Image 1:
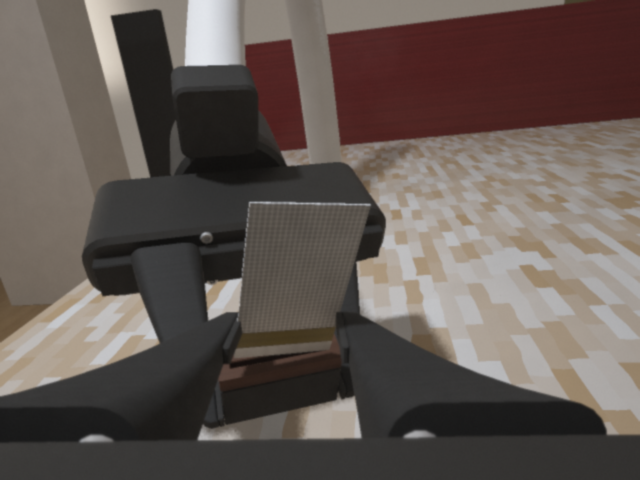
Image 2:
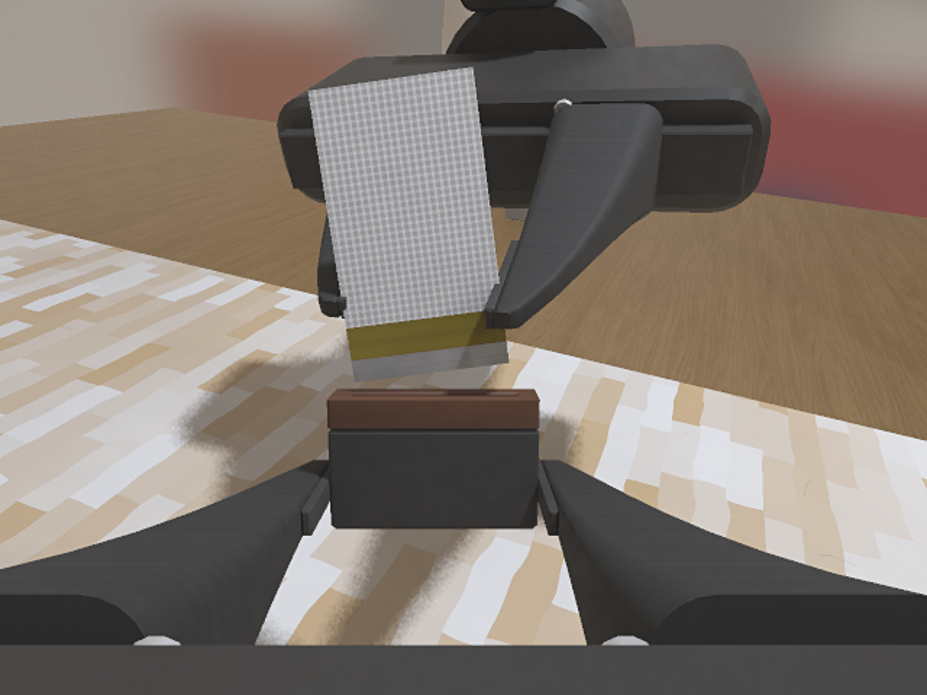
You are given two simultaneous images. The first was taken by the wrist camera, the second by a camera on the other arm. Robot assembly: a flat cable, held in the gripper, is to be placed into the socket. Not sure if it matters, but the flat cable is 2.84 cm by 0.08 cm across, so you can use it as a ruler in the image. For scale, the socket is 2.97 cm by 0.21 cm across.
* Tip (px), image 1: (283, 352)
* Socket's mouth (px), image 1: (279, 355)
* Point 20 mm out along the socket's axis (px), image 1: (279, 309)
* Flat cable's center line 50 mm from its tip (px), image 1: (311, 208)
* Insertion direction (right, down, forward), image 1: [-0.05, 0.80, 0.60]
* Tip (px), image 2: (431, 372)
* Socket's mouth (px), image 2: (434, 394)
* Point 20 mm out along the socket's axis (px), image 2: (433, 283)
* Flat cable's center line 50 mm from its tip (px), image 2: (391, 87)
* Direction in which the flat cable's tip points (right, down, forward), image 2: [0.13, 0.98, 0.15]
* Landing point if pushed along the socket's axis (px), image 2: (431, 391)
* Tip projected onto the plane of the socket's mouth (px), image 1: (283, 360)
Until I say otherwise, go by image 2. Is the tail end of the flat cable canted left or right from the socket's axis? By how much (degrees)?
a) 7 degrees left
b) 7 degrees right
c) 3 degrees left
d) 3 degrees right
a
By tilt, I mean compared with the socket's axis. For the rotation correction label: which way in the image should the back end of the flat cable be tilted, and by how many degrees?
Right, 7°
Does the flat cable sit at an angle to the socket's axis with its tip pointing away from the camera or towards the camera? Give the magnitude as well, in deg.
0 degrees
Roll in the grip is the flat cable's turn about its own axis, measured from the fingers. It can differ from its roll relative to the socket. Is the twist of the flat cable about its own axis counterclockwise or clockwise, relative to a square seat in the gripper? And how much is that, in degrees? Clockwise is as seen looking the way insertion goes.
Counterclockwise, 14 degrees
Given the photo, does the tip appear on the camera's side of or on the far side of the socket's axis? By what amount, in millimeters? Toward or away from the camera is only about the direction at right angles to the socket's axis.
Far side, 2.0 mm
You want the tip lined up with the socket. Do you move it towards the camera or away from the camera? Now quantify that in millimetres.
Towards, 2.0 mm
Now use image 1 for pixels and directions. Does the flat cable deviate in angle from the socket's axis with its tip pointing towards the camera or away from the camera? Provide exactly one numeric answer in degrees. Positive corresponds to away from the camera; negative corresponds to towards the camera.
-1
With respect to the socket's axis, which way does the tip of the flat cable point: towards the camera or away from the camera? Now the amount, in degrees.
Towards, 1 degree
